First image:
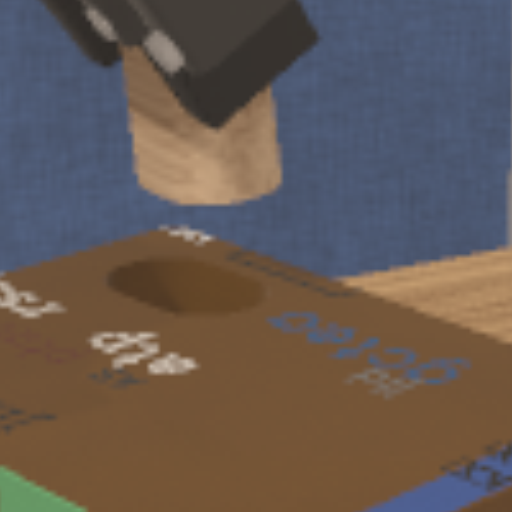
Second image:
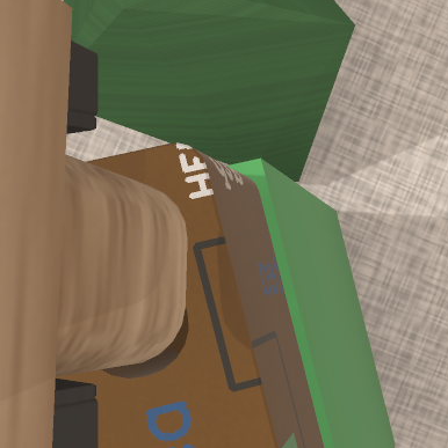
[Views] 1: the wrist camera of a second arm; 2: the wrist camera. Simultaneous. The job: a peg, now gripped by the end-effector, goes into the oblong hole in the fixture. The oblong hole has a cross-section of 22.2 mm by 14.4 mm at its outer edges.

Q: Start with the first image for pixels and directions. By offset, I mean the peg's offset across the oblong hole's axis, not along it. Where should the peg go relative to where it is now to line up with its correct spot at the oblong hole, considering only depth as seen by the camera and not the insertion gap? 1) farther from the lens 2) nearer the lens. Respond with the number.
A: 2
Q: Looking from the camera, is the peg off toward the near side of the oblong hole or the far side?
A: Far side
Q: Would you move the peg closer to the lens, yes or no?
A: Yes
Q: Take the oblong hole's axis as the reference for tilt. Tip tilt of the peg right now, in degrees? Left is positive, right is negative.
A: -6°
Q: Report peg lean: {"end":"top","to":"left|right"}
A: {"end":"top","to":"left"}
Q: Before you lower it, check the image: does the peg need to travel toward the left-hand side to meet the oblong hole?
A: Yes
